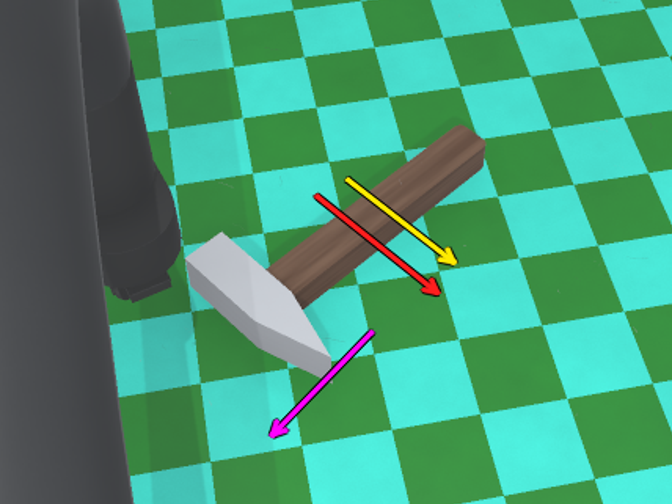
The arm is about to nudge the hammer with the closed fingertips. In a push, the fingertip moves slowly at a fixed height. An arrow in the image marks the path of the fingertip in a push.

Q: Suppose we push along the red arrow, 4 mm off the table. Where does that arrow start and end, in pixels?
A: From [316, 196] to [437, 292]

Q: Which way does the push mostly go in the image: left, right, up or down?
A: right

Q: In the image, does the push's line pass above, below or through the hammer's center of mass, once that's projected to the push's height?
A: Above it

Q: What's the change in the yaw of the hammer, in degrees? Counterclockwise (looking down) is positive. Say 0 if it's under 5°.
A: -51
